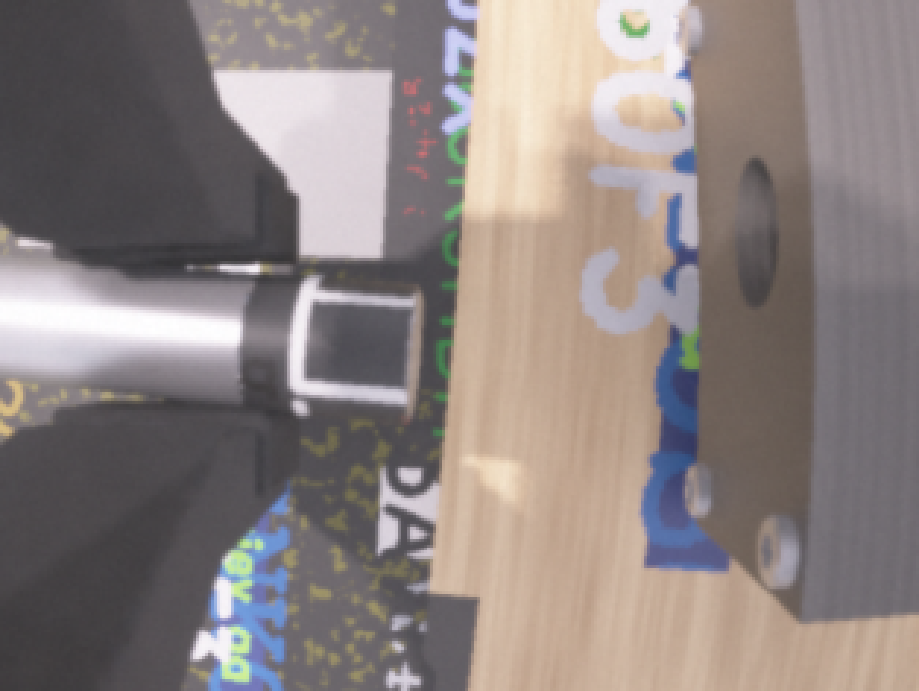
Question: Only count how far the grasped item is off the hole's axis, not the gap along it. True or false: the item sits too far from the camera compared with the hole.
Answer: False
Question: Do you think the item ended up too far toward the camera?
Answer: Yes
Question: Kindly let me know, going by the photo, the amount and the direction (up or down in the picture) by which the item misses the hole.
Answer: Down, 12.7 mm
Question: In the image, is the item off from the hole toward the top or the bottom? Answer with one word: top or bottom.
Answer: bottom
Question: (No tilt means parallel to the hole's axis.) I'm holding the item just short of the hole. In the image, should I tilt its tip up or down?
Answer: Up
